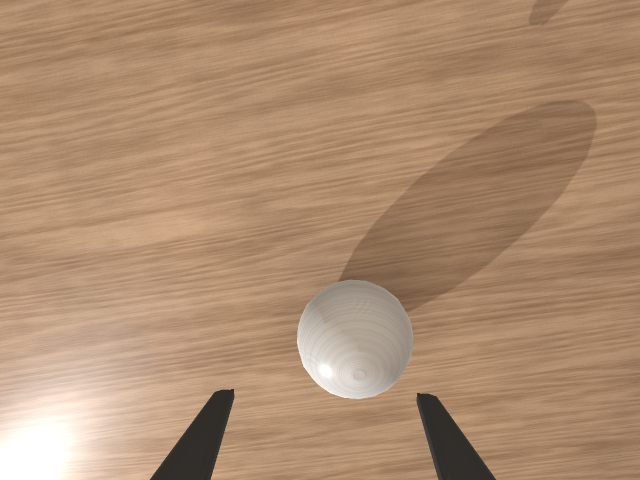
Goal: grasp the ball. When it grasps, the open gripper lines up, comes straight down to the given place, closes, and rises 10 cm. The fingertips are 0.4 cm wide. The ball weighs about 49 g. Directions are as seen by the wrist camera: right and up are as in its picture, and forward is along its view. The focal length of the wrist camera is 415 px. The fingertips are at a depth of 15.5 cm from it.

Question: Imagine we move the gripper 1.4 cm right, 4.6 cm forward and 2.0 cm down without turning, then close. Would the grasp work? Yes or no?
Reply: No

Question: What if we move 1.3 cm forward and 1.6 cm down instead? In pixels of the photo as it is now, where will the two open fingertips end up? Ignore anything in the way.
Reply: (241, 421) and (408, 424)

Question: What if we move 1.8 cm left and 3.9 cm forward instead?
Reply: (213, 362) and (358, 365)
